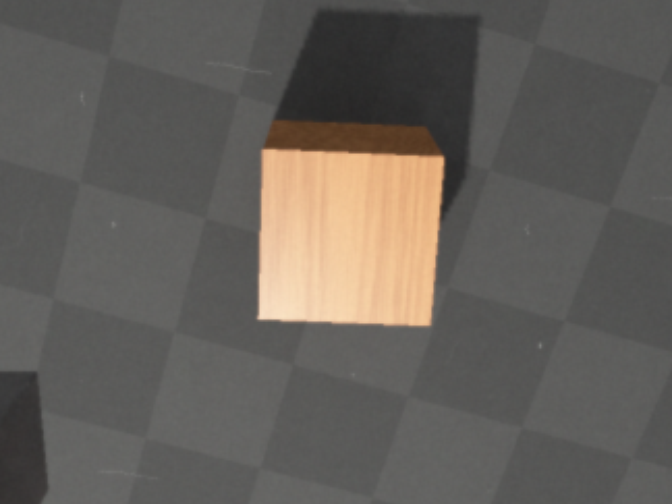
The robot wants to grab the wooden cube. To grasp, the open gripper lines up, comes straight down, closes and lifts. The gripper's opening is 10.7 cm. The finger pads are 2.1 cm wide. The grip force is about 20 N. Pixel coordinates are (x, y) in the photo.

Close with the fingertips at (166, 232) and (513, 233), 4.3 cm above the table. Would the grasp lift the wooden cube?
Yes
